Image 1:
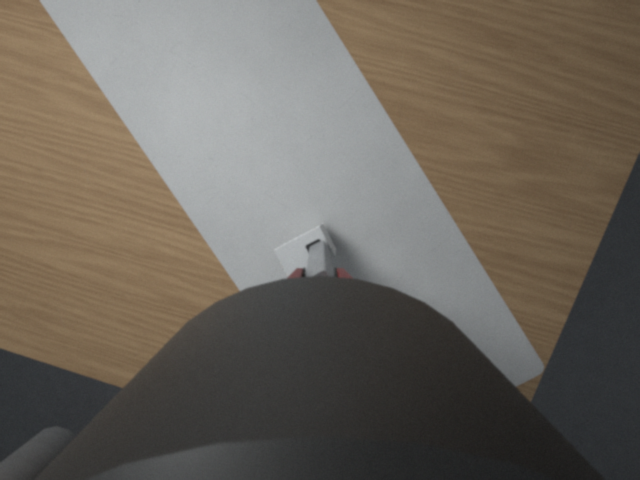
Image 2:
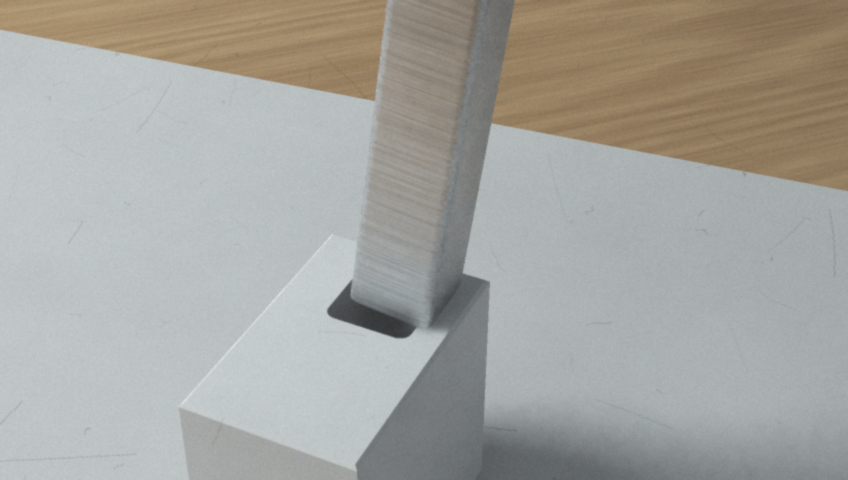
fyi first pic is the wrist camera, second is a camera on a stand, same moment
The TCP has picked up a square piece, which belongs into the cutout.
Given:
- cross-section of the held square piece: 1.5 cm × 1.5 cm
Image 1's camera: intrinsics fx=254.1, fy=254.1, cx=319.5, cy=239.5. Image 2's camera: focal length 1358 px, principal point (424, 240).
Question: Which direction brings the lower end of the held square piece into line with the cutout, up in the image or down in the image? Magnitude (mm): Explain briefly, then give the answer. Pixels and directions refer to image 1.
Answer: Leading end at (320, 250), cutout at (315, 249)
Gap along the axis ≈ 1.1 mm
Pushed straight in, it lands at (320, 250)
Its miss has a component of 0.8 px down in the image
Scale that way ≈ 1.07 px/mm
Offset = 0.8 / 1.07 = 0.7 mm
So: 0.7 mm up
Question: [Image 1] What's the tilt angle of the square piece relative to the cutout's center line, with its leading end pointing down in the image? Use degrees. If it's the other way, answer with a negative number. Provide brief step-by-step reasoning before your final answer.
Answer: Leading end at (320, 250)
50 mm back along its center line: (320, 267)
If it were straight, that would be at (314, 260)
The difference has a component of 7.0 px down in the image
At about 1.36 px/mm, that's 7.0 / 1.36 = 5.1 mm
Its back end leans asin(5.1 / 50) = 6° that way, so its leading end points up in the image
So: -6
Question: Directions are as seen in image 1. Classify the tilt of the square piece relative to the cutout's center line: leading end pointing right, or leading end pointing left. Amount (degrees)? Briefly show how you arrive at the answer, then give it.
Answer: Leading end at (320, 250)
50 mm back along its center line: (320, 267)
If it were straight, that would be at (314, 260)
The difference has a component of 5.1 px right
At about 1.38 px/mm, that's 5.1 / 1.38 = 3.7 mm
Its back end leans asin(3.7 / 50) = 4° that way, so its leading end points left
So: 4 degrees left
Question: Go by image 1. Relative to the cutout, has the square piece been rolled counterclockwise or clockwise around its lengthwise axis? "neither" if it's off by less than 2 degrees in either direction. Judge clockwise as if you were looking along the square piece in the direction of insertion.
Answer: neither
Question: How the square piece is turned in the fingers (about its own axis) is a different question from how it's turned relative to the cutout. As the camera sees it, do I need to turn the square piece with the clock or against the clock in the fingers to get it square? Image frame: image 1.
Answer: with
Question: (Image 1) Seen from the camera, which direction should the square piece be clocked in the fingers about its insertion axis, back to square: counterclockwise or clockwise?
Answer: clockwise
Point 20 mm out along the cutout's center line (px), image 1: (313, 252)
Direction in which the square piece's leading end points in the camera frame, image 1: [0.00, -0.21, 0.98]
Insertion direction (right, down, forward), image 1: [0.07, -0.11, 0.99]
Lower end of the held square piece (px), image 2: (406, 289)
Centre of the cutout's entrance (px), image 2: (385, 300)
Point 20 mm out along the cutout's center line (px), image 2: (383, 204)
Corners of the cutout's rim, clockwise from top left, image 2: (365, 262), (446, 287), (406, 341), (322, 314)
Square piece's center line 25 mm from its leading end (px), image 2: (425, 170)
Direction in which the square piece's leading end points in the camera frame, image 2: [-0.13, 0.77, 0.63]
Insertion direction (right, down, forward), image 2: [-0.01, 0.80, 0.60]
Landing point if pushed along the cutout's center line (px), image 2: (406, 294)
